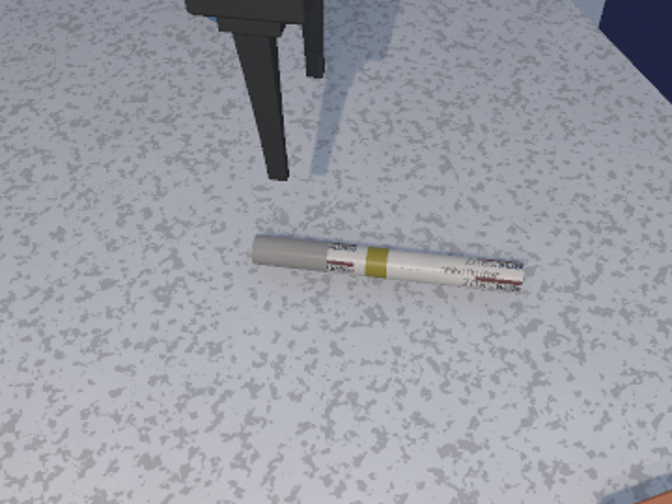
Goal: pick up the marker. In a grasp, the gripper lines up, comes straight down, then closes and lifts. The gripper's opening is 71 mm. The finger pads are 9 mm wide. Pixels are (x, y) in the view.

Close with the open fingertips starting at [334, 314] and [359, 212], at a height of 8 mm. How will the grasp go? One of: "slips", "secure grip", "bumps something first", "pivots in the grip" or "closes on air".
secure grip
